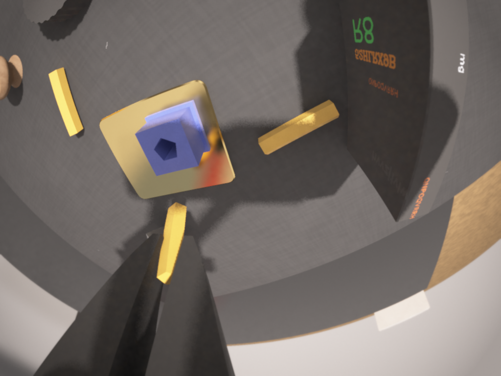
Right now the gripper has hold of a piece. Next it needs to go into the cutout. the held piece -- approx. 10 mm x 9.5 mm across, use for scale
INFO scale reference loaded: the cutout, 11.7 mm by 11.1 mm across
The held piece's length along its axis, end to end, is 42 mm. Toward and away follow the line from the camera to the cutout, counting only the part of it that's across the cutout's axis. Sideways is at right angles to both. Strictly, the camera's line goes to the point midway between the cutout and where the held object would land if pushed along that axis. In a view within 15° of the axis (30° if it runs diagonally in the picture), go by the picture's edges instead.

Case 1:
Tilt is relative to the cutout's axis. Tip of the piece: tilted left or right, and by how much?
Left by 6.2°
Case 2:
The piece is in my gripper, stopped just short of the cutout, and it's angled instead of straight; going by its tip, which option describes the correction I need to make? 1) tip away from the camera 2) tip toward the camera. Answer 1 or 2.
2
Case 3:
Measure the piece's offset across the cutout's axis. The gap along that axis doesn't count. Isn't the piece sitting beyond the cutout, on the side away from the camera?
Yes
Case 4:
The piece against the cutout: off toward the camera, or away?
away
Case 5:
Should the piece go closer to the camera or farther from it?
Closer
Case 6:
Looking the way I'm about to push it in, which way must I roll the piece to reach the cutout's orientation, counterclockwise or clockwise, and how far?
Counterclockwise, 13.3°.
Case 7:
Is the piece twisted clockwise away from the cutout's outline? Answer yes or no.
Yes
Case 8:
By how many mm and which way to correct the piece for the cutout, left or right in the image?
17.9 mm left
